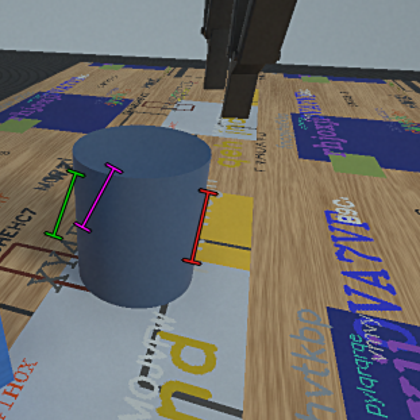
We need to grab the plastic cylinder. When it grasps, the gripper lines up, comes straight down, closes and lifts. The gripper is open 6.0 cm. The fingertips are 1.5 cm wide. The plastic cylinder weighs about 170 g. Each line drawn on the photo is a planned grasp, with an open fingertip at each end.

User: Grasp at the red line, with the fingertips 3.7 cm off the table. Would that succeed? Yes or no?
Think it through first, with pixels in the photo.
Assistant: Open fingertips: (191, 261) and (208, 192)
Way in: clear.
The fingers overlap it by 3.1 cm from their tips.
They only catch its edge, so the first finger pushes it aside.
Answer: No
